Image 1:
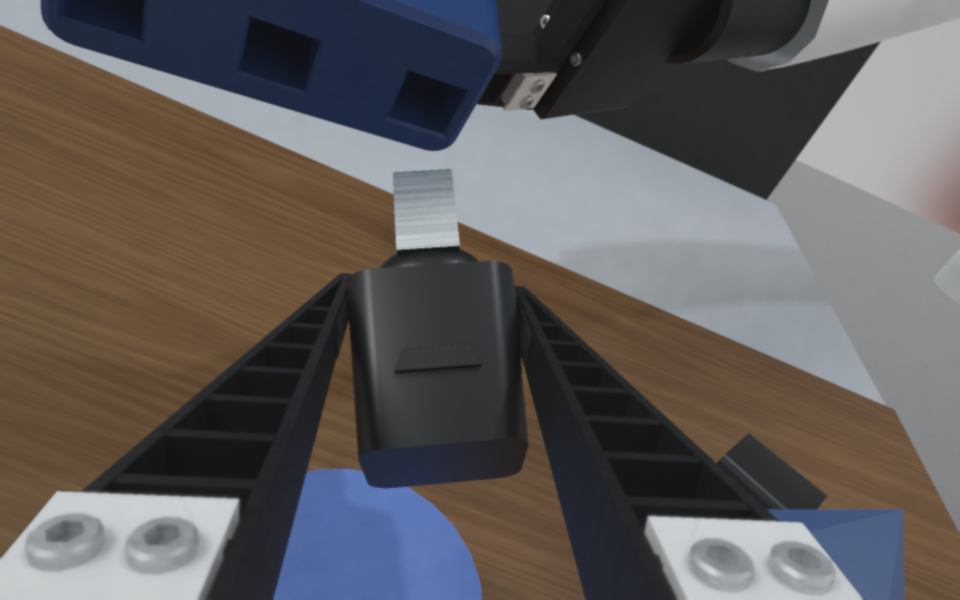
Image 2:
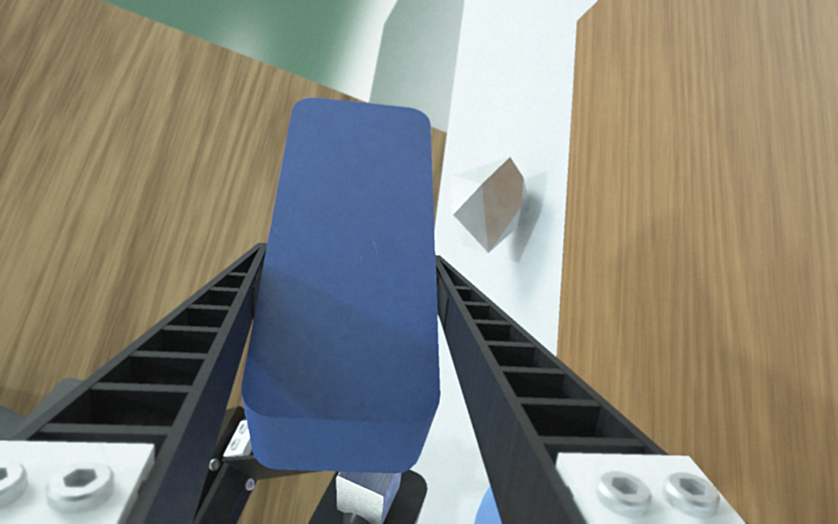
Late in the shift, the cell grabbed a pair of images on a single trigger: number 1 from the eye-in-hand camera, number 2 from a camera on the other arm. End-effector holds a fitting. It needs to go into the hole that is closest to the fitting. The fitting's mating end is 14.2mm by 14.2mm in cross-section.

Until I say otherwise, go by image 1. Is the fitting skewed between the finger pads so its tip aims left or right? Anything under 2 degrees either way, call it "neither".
Left

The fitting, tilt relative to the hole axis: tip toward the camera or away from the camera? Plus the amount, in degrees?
Toward, 4 degrees

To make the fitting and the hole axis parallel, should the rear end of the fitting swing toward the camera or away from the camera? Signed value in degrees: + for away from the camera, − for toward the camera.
-4

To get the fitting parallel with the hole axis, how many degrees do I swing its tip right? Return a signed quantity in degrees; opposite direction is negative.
3

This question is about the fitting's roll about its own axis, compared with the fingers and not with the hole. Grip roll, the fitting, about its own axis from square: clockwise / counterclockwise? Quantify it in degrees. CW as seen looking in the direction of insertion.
Counterclockwise, 5 degrees

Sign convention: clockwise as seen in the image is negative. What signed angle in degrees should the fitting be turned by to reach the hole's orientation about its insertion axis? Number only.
-24

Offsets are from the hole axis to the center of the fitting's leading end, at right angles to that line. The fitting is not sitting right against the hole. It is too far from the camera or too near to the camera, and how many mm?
Too far from the camera, by 6.0 mm.
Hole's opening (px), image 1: (427, 106)
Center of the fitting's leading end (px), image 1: (423, 188)
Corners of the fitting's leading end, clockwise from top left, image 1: (394, 172), (450, 169), (450, 202), (398, 206)
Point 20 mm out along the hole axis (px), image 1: (427, 161)
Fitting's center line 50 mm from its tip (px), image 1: (437, 373)
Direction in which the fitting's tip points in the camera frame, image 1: [-0.10, -0.87, 0.48]
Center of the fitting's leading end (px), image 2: (371, 464)
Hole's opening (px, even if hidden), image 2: (354, 425)
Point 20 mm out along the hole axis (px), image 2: (350, 455)
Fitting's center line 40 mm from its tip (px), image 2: (367, 519)
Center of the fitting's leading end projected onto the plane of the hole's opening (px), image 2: (378, 430)
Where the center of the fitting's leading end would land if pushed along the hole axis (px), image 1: (422, 123)
